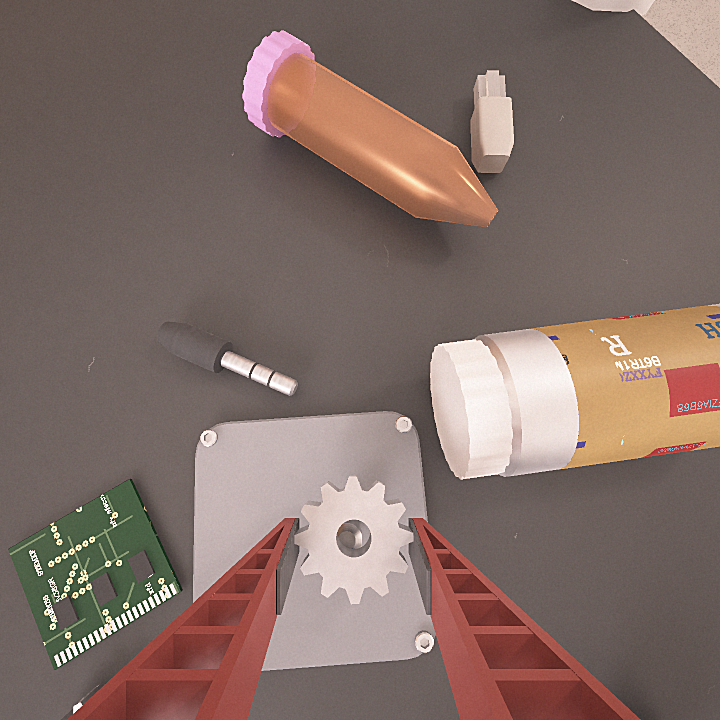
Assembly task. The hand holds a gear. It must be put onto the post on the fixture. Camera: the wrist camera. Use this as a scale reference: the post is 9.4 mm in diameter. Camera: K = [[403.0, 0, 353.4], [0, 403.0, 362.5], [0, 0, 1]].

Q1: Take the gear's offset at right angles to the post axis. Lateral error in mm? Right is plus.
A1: 2 mm
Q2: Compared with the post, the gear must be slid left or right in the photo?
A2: Left
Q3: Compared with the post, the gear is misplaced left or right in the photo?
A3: Right
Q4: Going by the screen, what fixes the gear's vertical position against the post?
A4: Bring it lower
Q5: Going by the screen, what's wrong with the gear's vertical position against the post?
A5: It's high
